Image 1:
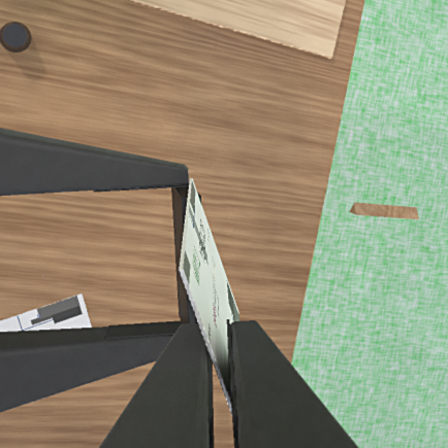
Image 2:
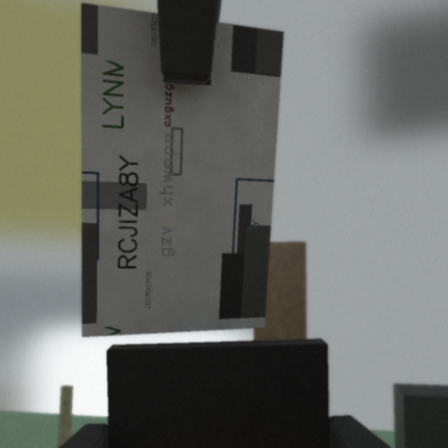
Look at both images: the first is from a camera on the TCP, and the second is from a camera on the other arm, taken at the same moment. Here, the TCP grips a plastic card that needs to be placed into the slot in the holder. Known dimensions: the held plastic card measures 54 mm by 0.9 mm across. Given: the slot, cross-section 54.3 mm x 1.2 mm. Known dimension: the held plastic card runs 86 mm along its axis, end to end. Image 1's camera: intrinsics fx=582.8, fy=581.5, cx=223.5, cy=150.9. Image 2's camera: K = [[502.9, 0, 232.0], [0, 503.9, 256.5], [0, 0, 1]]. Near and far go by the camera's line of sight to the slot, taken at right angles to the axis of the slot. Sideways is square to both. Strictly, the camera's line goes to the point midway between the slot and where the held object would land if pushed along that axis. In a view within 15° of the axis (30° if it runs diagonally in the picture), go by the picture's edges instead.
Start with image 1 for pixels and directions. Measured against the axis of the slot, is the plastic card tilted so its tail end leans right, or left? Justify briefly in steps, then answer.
Tip at [214, 246]
50 mm back along its center line: [217, 307]
If it were straight, that would be at [244, 293]
The difference has a component of 30.4 px left
At about 3.58 px/mm, that's 30.4 / 3.58 = 8.5 mm
Its tail end leans asin(8.5 / 50) = 10° that way, so its tip points right
Answer: Left

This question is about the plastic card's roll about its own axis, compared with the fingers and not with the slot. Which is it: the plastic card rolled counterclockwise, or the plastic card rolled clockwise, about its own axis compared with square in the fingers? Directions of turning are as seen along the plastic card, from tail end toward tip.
Counterclockwise

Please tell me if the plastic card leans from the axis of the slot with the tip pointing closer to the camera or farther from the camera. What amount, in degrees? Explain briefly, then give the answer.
Tip at [214, 246]
50 mm back along its center line: [217, 307]
If it were straight, that would be at [244, 293]
The difference has a component of 0.1 px closer to the camera
At about 3.35 px/mm, that's 0.1 / 3.35 = 0.0 mm
Its tail end leans asin(0.0 / 50) = 0° that way
Answer: 0°

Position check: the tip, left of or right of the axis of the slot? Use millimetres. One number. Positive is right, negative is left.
11.4

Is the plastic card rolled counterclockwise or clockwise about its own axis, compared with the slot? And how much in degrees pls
Counterclockwise, 16°

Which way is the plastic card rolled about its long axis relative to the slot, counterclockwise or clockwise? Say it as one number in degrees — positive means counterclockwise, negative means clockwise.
16

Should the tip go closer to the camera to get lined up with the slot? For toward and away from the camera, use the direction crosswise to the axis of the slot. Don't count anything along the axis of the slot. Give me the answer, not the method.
No
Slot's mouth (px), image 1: [195, 277]
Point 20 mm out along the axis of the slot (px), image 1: [203, 296]
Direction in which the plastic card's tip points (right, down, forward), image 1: [-0.03, -0.18, 0.98]
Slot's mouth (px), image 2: [217, 343]
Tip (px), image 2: [178, 332]
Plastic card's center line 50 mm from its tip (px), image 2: [183, 157]
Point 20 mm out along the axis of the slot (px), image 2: [216, 271]
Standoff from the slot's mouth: 2.2 mm
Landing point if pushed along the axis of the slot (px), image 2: [178, 339]
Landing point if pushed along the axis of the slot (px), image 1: [213, 245]

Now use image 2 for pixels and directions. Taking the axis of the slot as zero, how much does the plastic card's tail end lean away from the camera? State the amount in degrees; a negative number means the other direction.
-9

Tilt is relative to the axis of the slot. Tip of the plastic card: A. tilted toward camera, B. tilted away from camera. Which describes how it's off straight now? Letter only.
B
